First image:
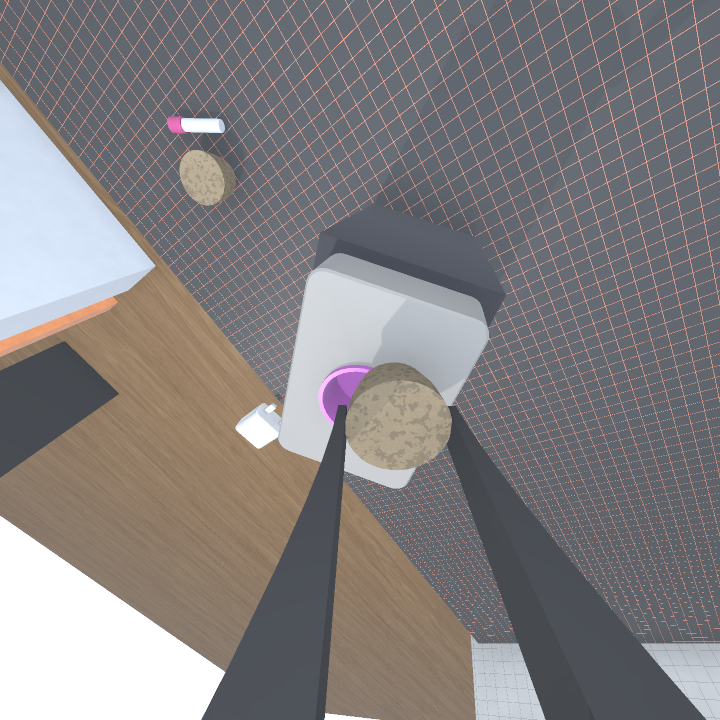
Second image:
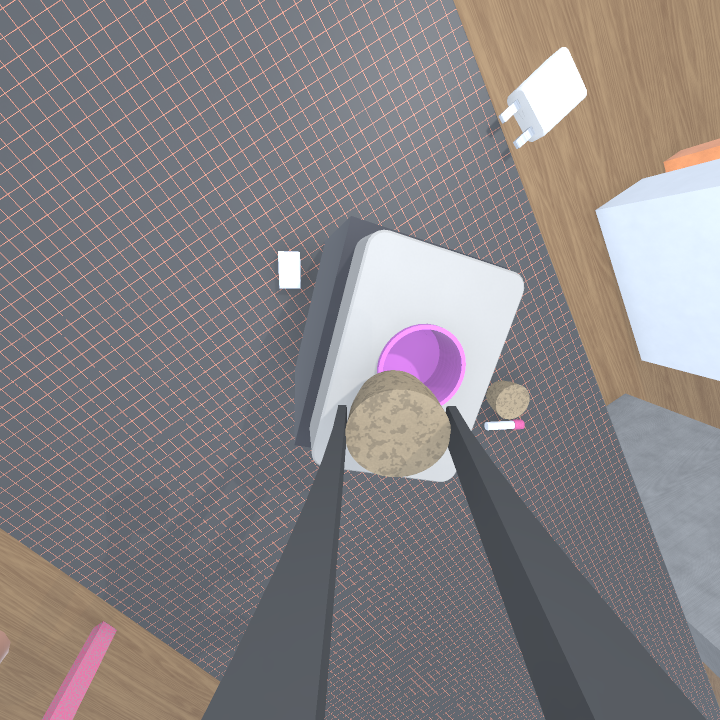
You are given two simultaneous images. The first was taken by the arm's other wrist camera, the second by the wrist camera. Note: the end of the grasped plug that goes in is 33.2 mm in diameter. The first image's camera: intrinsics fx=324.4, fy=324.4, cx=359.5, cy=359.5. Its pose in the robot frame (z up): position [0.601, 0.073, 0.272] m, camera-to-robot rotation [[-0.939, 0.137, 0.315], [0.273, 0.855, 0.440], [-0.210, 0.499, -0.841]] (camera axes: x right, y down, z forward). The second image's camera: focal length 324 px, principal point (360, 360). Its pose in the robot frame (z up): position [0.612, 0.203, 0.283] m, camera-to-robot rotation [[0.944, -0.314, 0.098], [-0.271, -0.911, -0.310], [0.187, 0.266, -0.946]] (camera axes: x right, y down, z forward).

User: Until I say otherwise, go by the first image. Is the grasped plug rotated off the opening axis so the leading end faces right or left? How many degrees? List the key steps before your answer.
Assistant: Leading end at (392, 395)
20 mm back along its center line: (397, 424)
If it were straight, that would be at (385, 429)
The difference has a component of 10.1 px right
At about 2.99 px/mm, that's 10.1 / 2.99 = 3.4 mm
Its back end leans asin(3.4 / 20) = 10° that way, so its leading end points left
Answer: Left, 10 deg
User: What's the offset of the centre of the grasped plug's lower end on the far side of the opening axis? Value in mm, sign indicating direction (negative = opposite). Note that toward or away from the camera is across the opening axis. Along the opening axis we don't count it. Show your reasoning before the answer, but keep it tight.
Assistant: The first image: leading end at (392, 395), opening at (360, 405)
The second image: leading end at (392, 402), opening at (423, 370)
Let g be the gap along the axis, d the offset away from the first image's camera, and s the offset to the right in the first image
s ≈ 11.6 mm
In the first image it looks -7.8 mm out along the axis: 0.65 g + 0.76 d - 0.05 s = -7.8
In the second image it looks -1.3 mm out along the axis: 0.47 g - 0.42 d - 0.78 s = -1.3
Solving: g = 4.5 mm, d = -13.4 mm
Answer: -13.4
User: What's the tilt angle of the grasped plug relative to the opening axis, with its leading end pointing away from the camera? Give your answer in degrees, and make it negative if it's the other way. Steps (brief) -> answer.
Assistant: Leading end at (392, 395)
20 mm back along its center line: (397, 424)
If it were straight, that would be at (385, 429)
The difference has a component of 7.4 px closer to the camera
At about 2.23 px/mm, that's 7.4 / 2.23 = 3.3 mm
Its back end leans asin(3.3 / 20) = 9° that way, so its leading end points farther from the camera
Answer: 9
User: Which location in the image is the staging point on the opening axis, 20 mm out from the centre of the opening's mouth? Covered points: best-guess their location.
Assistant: (349, 438)
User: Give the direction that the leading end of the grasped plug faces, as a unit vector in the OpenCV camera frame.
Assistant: [0.01, -0.39, 0.92]
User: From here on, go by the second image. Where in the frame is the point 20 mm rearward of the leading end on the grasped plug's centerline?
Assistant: (397, 432)
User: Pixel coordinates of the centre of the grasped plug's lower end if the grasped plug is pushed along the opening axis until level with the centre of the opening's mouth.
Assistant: (389, 397)
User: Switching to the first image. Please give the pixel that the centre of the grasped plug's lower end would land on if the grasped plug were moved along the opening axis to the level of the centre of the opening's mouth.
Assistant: (394, 388)
